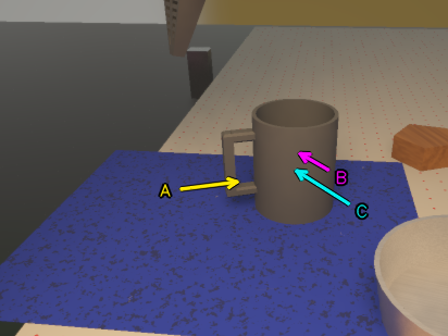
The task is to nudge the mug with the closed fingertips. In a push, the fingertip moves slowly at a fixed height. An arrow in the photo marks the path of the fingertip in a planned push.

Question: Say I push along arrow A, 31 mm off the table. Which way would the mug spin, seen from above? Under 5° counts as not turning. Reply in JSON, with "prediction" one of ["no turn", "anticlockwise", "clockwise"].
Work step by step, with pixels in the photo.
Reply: The push goes from (181, 189) to (236, 181).
In the photo, it goes mostly right.
The center of mass is at (288, 166). Projected to the push's height, it's at (288, 175).
The push's line passes through the center of mass.
Pushing right, through the center of mass, slides it with almost no turn.
Answer: {"prediction": "no turn"}
